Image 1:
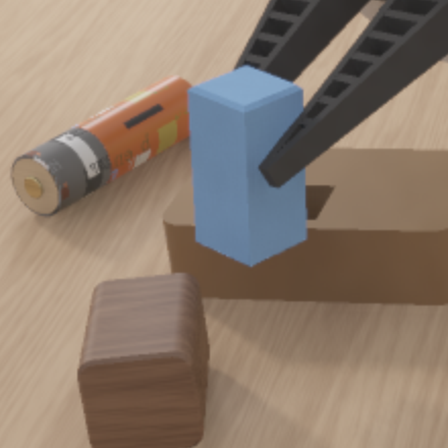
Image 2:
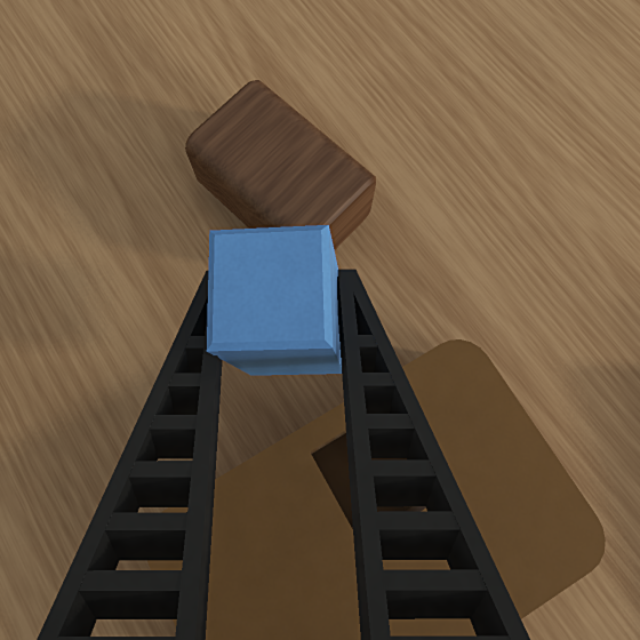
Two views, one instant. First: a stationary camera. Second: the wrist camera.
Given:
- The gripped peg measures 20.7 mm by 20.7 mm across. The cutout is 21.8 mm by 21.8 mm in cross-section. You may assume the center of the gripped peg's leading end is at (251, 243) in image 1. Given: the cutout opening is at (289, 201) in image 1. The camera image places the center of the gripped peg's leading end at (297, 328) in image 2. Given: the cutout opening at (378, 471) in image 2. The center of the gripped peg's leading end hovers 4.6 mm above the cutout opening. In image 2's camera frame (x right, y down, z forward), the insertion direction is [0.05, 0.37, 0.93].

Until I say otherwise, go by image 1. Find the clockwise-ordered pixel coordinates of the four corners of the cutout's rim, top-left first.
(263, 184), (336, 185), (316, 219), (241, 218)
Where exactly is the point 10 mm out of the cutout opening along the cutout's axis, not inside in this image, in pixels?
(285, 170)
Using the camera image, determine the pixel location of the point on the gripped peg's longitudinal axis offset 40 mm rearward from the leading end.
(246, 106)
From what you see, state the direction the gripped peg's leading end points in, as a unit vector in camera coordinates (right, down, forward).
[-0.03, 0.88, 0.47]
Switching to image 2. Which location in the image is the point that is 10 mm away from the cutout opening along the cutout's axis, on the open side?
(383, 471)
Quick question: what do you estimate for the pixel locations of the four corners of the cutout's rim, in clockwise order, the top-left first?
(309, 451), (393, 400), (450, 492), (362, 548)
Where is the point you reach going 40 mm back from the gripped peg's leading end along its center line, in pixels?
(272, 292)
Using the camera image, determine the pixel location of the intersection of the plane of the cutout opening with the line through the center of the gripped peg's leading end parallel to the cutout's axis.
(297, 332)
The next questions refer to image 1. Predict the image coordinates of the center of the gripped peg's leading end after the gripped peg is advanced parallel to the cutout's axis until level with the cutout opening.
(253, 259)
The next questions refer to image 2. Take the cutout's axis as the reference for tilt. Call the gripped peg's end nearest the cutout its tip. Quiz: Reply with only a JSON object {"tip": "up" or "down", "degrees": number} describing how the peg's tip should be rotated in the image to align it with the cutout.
{"tip": "down", "degrees": 3}
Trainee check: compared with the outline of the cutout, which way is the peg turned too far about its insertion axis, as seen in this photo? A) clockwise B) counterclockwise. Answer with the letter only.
A
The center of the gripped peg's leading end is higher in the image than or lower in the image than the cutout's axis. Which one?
Higher
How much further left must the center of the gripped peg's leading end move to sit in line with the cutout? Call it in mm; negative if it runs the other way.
-17.2
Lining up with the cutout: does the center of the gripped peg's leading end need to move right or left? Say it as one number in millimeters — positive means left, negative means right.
-17.2
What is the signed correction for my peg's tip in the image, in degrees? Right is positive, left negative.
-5°
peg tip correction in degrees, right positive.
-5
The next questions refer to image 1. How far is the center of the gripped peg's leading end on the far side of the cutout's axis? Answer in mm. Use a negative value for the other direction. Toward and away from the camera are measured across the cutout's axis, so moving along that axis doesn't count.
-32.9
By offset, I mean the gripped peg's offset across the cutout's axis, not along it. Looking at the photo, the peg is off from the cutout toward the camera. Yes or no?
Yes
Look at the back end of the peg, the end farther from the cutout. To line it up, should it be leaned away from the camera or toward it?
Away
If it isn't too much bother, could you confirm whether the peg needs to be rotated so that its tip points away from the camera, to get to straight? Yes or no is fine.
No
